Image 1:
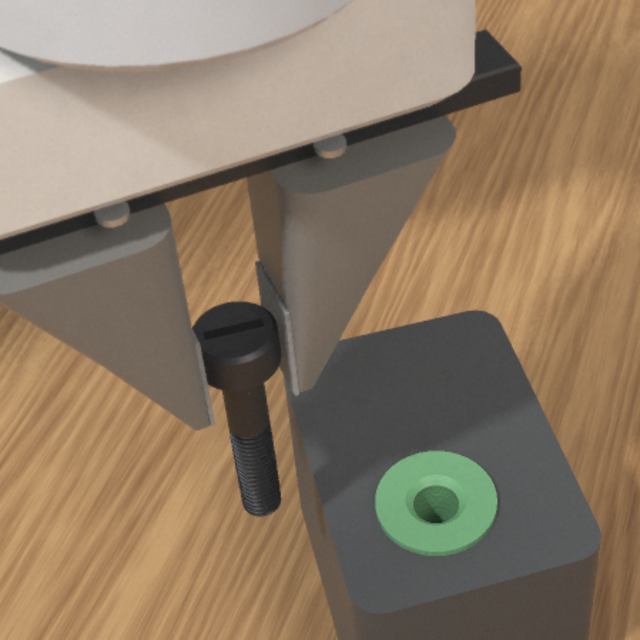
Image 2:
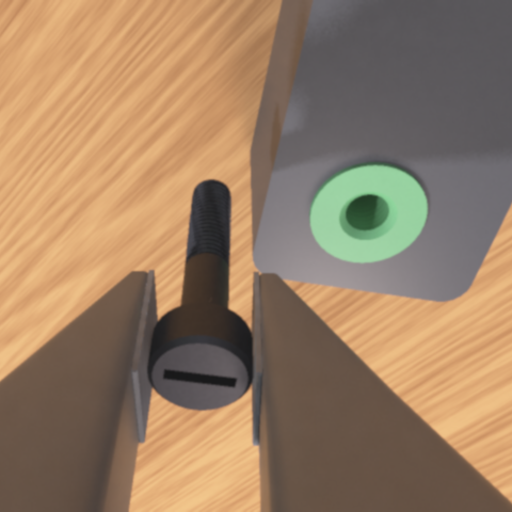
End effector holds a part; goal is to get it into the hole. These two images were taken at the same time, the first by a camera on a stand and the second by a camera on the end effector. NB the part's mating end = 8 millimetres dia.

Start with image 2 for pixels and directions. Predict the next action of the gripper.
Move the part 32 mm right and 15 mm away from the camera. Then guide it straight in.
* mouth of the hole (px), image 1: x=436, y=499
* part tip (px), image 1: x=262, y=501
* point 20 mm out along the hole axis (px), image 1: x=435, y=438
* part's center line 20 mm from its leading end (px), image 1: x=251, y=437
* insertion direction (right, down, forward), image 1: [0.03, 0.74, 0.67]
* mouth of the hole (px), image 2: x=368, y=216
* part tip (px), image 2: x=211, y=195
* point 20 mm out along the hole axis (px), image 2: x=383, y=272
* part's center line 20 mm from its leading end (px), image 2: x=208, y=254
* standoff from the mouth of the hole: 8 mm
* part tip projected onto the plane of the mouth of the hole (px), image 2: x=213, y=175
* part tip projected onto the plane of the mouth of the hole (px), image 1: x=266, y=525
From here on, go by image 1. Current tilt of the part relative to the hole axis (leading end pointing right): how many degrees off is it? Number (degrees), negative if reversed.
0
